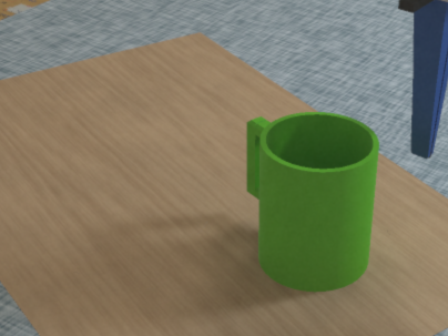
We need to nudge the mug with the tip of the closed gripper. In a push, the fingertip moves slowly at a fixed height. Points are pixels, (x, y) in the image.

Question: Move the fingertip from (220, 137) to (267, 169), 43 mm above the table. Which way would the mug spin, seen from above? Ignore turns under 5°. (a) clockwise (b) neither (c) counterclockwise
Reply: b
